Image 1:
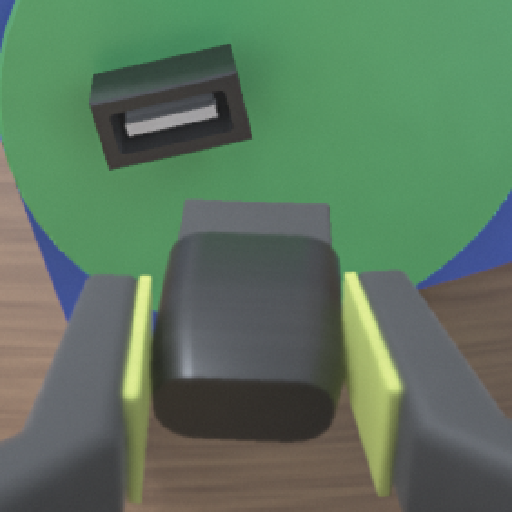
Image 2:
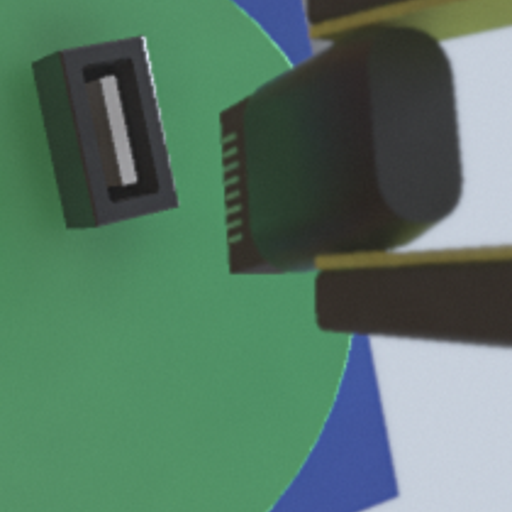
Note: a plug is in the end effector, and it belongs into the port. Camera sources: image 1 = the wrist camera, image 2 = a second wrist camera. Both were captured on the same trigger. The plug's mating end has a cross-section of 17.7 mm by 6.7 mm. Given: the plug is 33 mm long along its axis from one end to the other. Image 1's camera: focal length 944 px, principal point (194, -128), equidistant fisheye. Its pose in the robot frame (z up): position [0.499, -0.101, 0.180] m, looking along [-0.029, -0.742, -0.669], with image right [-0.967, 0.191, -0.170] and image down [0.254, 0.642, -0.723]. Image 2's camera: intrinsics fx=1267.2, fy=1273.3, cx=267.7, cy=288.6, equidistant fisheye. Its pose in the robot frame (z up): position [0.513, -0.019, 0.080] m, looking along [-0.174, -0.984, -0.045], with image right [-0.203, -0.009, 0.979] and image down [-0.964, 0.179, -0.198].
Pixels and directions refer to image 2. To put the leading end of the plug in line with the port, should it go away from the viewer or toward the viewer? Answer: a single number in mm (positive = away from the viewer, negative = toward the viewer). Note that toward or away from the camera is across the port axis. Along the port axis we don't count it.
-0.2
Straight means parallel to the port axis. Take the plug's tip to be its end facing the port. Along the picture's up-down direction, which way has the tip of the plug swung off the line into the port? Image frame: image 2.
Downward
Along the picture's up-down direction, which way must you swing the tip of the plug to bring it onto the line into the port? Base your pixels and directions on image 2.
Upward
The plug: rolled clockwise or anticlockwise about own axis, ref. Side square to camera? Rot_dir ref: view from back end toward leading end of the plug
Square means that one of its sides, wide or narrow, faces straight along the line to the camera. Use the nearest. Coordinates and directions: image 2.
clockwise
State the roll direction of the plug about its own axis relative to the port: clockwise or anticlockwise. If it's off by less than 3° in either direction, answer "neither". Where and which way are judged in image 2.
clockwise
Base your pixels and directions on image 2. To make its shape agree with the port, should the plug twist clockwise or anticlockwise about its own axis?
anticlockwise
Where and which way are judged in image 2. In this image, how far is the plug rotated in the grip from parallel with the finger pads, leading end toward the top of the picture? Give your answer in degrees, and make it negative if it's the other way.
-5
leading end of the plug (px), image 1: (256, 222)
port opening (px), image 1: (171, 123)
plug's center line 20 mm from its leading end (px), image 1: (249, 327)
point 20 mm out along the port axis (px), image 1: (175, 188)
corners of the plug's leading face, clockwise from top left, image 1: (184, 197), (330, 202), (326, 246), (185, 240)
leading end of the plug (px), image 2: (251, 192)
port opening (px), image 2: (121, 129)
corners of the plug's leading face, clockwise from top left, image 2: (218, 111), (273, 114), (284, 274), (228, 275)
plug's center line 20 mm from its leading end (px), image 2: (343, 154)
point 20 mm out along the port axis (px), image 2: (186, 113)
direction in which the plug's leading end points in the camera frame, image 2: [-0.44, 0.11, 0.89]
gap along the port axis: 32.4 mm
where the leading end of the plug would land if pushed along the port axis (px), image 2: (134, 204)
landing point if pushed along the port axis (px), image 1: (234, 110)
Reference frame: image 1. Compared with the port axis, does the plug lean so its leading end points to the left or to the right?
right
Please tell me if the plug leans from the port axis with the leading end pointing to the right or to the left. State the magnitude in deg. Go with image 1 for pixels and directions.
8° right
